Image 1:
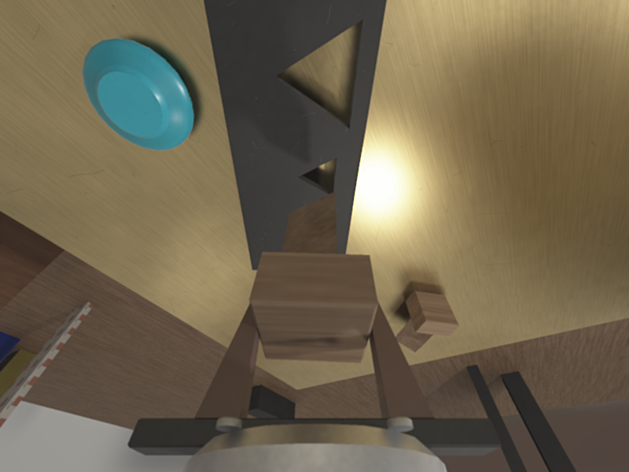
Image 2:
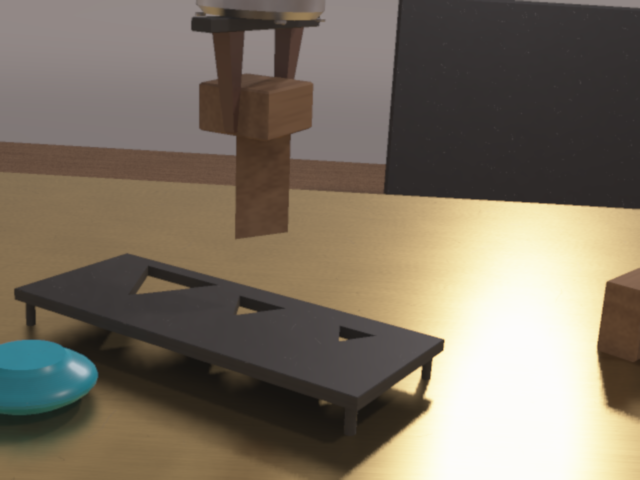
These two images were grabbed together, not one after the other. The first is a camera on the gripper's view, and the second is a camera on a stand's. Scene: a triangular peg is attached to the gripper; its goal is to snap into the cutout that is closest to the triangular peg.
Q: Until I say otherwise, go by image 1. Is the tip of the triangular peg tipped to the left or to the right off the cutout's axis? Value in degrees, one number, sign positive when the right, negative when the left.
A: +2

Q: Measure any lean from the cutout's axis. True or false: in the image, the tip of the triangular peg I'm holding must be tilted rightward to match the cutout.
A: False

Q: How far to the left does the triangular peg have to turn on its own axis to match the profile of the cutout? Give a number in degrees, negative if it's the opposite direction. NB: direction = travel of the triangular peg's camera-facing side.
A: -2

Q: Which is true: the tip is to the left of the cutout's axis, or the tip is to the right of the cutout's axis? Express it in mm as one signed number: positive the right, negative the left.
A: -2.9

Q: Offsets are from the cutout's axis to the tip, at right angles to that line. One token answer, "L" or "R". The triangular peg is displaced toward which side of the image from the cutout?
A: L
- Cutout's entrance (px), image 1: (322, 177)
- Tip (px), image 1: (319, 213)
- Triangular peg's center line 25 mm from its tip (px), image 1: (317, 243)
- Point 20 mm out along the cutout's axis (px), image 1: (323, 193)
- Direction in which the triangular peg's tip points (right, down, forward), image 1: [0.04, -0.65, 0.76]
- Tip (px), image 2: (254, 231)
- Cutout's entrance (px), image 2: (253, 306)
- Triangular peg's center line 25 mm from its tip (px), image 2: (255, 181)
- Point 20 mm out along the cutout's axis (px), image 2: (254, 268)
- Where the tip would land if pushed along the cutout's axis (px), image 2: (251, 308)
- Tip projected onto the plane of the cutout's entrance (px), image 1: (318, 178)
